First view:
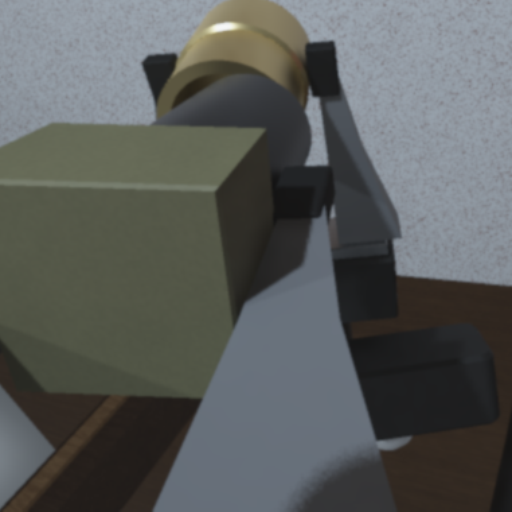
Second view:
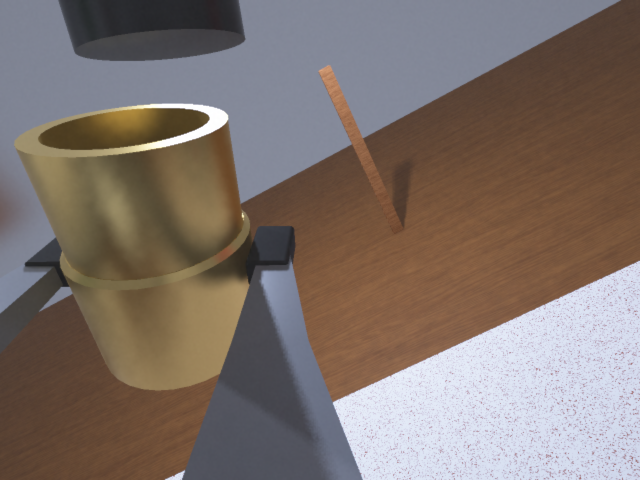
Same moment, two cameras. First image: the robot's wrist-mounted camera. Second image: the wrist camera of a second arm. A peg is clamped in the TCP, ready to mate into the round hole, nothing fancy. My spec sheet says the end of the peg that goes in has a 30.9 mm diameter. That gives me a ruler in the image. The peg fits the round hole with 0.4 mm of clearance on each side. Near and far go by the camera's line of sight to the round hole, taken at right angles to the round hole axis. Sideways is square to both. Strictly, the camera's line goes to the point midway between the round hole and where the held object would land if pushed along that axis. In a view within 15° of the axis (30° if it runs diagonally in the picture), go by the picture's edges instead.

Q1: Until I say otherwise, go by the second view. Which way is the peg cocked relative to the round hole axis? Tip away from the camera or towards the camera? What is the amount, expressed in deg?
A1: towards, 13°

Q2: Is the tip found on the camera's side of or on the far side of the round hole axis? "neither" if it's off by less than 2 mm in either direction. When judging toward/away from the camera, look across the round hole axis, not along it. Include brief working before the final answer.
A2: The second view: tip at (165, 47), round hole at (130, 124)
The first view: tip at (252, 134), round hole at (229, 126)
Let g be the gap along the axis, d the offset away from the second view's camera, and s the offset to the right in the second view
s ≈ 9.9 mm
In the second view it looks 13.1 mm out along the axis: 0.98 g + 0.21 d - 0.01 s = 13.1
In the first view it looks 5.7 mm across the axis (right is positive): -0.81 d + 0.58 s = 5.7
Solving: g = 13.5 mm, d = 0.1 mm
Final answer: neither

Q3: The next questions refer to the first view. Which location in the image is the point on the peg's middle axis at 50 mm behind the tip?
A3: (169, 229)

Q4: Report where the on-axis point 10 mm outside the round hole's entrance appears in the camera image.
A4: (223, 144)

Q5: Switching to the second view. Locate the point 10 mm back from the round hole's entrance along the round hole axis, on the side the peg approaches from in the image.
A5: (114, 71)

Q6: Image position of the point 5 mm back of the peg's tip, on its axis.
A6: (158, 18)

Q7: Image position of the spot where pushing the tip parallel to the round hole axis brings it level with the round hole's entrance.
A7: (180, 118)

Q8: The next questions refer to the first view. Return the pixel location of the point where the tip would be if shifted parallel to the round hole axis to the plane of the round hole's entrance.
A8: (258, 110)
